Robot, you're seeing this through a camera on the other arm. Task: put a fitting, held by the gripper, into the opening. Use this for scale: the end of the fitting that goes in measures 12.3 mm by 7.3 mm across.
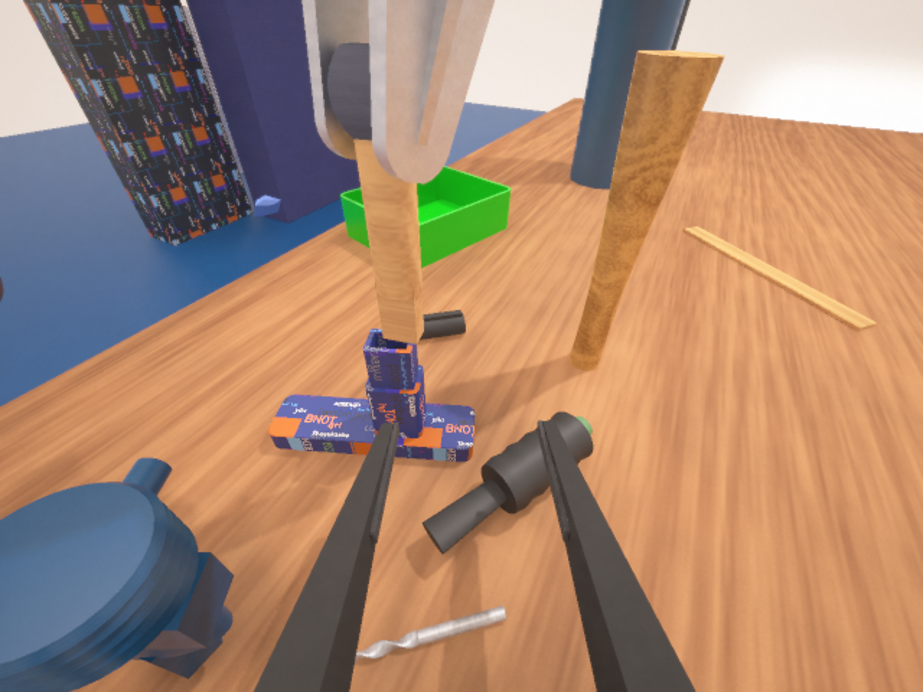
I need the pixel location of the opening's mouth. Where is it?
[390, 340]

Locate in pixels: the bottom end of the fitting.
[404, 335]

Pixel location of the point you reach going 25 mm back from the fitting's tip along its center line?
[397, 271]

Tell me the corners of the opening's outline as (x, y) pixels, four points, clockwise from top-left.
[374, 332], [410, 334], [406, 349], [368, 347]

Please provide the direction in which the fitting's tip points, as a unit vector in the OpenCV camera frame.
[-0.02, 0.75, 0.66]

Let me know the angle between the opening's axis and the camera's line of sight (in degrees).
50

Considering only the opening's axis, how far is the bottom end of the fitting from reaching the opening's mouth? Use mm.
9.2 mm

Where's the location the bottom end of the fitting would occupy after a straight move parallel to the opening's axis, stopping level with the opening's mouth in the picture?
[406, 354]

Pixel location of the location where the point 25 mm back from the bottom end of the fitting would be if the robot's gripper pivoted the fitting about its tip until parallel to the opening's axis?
[397, 271]

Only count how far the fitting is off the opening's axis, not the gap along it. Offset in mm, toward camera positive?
8.9 mm

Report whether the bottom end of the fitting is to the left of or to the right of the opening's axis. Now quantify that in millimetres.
5.2 mm right

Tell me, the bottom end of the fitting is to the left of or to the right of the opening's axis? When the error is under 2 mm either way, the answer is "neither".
Right

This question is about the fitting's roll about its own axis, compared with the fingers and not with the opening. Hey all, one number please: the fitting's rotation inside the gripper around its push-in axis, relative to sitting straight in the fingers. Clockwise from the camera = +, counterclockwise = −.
-31°

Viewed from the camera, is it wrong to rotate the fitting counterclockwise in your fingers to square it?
Yes

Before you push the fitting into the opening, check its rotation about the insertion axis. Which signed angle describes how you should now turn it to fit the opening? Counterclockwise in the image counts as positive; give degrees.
+10°

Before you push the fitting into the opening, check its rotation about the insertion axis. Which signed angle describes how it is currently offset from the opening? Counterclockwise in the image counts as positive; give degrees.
-10°

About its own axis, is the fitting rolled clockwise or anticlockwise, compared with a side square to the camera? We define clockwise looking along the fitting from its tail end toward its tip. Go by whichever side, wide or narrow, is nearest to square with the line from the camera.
Clockwise

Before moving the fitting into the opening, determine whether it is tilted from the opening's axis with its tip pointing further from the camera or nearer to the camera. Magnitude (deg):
0°
